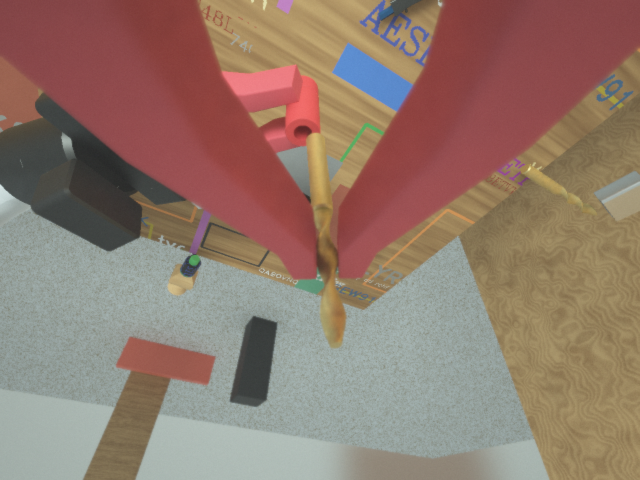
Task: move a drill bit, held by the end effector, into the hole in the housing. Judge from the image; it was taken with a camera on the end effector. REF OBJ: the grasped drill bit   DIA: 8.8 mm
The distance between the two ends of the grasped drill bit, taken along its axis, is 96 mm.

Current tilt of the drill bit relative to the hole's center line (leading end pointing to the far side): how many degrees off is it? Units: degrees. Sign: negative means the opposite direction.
0
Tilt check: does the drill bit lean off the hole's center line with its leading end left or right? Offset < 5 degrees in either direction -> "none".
none
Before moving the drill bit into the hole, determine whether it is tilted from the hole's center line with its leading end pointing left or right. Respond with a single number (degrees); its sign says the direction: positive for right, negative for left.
-2
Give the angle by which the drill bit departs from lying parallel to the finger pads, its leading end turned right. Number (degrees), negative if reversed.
-4
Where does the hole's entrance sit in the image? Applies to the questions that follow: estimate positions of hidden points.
[302, 133]
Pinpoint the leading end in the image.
[315, 139]
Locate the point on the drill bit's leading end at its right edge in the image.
[322, 138]
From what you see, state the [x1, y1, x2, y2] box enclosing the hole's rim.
[293, 125, 312, 140]
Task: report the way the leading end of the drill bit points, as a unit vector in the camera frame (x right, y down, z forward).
[-0.08, -0.85, 0.52]
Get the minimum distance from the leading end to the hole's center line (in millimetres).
5.9 mm
